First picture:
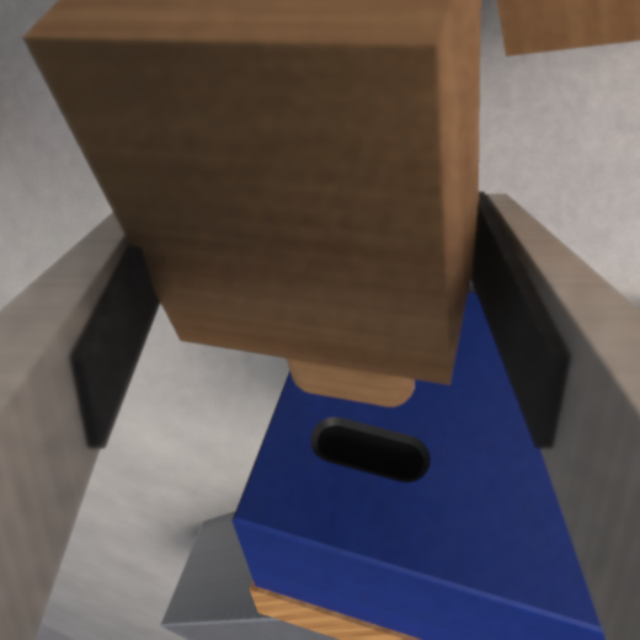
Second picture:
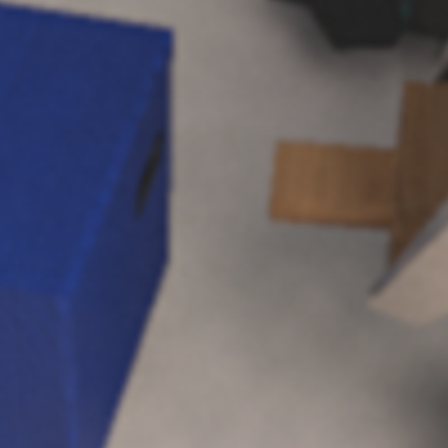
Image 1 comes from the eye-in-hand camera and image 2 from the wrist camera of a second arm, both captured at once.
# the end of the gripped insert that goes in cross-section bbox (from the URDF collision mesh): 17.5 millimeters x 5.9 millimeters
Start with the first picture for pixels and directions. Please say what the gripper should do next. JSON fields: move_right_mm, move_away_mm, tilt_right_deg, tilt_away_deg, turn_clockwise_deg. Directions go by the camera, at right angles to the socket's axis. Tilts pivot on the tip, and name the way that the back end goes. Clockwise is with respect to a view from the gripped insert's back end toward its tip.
{"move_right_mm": 2.7, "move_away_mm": -0.2, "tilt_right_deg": 7, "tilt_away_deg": -1, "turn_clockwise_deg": 1}
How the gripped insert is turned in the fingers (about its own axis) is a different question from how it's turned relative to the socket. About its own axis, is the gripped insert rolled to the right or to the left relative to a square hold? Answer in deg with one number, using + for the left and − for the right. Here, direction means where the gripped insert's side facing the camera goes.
16.4
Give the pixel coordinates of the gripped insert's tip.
(352, 382)
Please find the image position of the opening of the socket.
(369, 448)
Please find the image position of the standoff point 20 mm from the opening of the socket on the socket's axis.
(372, 385)
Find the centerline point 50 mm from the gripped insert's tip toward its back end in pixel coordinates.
(284, 83)
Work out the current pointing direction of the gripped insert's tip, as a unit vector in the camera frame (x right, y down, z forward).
[0.15, 0.66, 0.73]
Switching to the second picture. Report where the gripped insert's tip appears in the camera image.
(272, 179)
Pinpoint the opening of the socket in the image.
(149, 172)
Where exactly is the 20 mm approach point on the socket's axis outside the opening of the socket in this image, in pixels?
(266, 192)
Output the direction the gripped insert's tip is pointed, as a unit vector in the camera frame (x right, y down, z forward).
[-0.99, -0.09, 0.07]
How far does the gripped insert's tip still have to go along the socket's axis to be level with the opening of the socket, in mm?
20.4 mm
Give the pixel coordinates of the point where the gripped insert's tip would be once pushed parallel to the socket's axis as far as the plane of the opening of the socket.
(153, 160)
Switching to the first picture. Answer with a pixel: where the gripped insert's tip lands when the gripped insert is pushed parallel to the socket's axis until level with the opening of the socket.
(353, 447)
